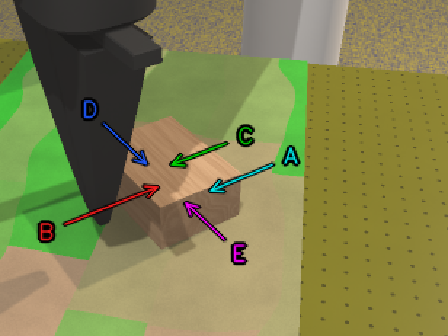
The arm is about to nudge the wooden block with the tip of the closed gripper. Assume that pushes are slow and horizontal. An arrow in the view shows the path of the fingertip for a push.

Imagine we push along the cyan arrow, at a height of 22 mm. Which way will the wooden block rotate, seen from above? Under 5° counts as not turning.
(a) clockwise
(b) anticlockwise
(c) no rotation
a

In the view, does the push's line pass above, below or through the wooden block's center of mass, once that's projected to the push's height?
Below it

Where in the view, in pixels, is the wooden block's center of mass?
(166, 178)

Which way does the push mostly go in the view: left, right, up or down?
left

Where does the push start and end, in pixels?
From (272, 164) to (211, 190)
